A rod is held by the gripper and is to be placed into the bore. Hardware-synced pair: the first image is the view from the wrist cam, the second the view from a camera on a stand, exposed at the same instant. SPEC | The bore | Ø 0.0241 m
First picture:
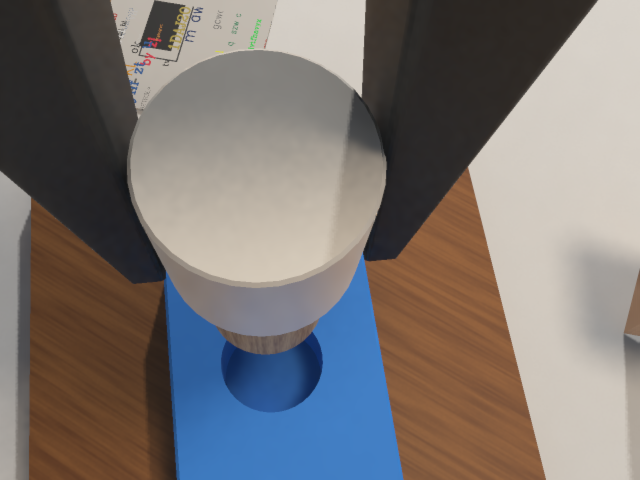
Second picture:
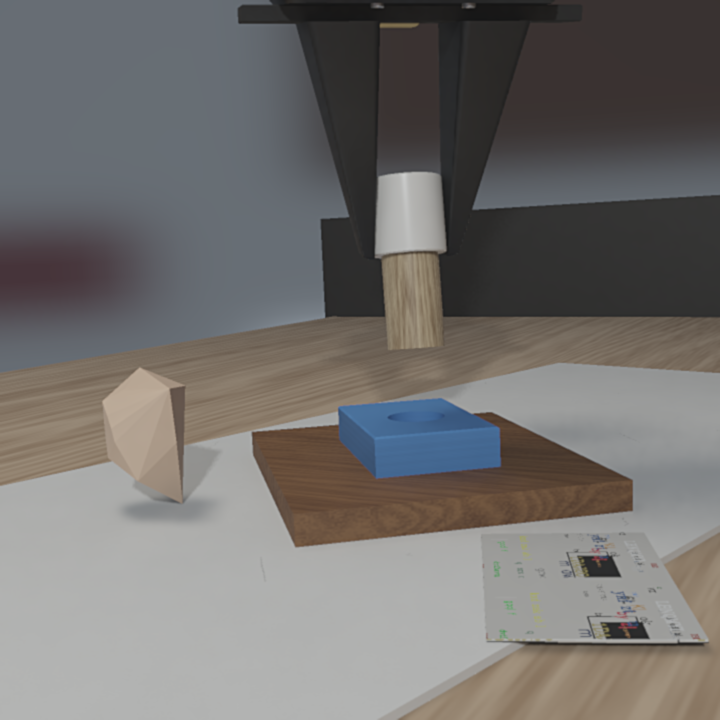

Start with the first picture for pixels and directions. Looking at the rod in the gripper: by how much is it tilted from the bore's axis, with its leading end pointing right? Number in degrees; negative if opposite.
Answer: -1

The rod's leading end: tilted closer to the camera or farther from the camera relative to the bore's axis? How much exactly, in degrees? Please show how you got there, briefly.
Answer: If it were straight, the rod would be seen about 19° from end-on
It's seen about 13° from end-on
Its rear end leans 19 - 13 = 6° closer to the camera, so its leading end points farther from the camera
=> 6° farther

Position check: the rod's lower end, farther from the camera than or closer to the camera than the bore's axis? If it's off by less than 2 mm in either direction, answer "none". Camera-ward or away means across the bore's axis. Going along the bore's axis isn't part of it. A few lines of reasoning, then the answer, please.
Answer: The first picture: leading end at [266, 297], bore at [271, 361]
The second picture: leading end at [416, 347], bore at [416, 416]
Let g be the gap along the axis, d the offset away from the first picture's camera, and s the offset to the right in the first picture
s ≈ 0.2 mm
In the first picture it looks 12.9 mm out along the axis: 0.25 g + 0.97 d = 12.9
In the second picture it looks 28.2 mm out along the axis: 0.98 g - 0.18 d - 0.04 s = 28.2
Solving: g = 29.8 mm, d = 5.6 mm
=> farther
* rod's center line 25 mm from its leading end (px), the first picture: [264, 263]
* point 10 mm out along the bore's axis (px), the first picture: [270, 349]
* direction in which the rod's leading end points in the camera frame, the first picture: [-0.05, 0.30, 0.95]
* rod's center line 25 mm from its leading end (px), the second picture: [412, 287]
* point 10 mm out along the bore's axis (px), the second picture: [415, 392]
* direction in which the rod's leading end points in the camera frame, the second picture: [0.07, 1.00, 0.02]
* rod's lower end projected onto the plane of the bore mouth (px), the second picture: [419, 418]
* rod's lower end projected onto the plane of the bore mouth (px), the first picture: [270, 338]

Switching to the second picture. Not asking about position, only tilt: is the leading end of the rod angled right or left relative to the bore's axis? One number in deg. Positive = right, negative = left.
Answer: 2
